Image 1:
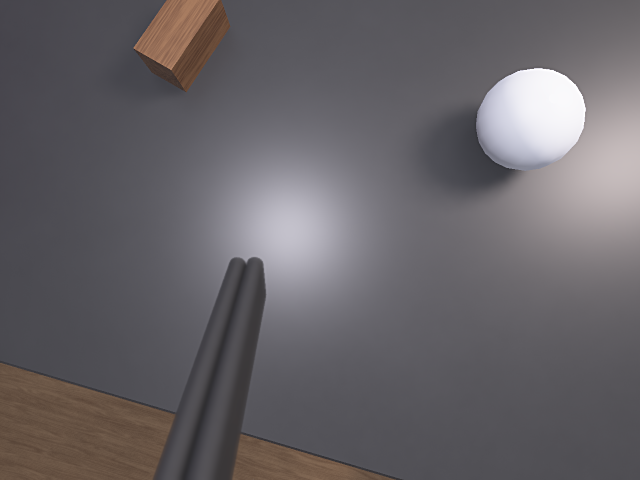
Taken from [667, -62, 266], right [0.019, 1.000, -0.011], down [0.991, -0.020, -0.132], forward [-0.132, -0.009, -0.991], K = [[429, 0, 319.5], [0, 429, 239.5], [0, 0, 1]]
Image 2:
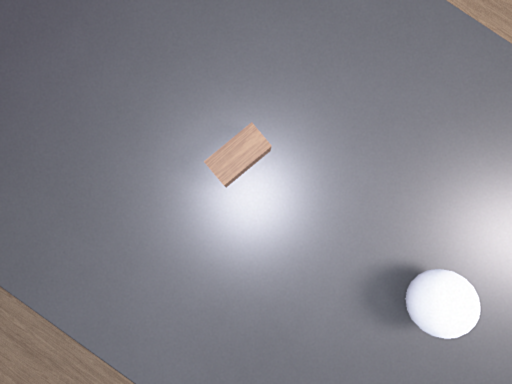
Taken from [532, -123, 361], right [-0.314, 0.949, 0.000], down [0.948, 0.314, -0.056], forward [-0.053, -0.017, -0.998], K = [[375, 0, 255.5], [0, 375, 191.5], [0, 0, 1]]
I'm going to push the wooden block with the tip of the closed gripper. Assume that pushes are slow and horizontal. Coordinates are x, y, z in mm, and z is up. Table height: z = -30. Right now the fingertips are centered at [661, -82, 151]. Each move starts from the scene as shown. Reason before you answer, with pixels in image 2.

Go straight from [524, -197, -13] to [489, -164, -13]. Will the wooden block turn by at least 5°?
Center of mass: [238, 156]
Path: [188, 182] to [230, 160]
The line of the push goes through the center of mass.
That leaves almost no lever to turn it.
Answer: No.

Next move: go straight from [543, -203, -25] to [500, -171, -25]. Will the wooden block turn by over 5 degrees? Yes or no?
Center of mass: [238, 156]
Path: [178, 198] to [221, 169]
The line of the push goes through the center of mass.
That leaves almost no lever to turn it.
Answer: No
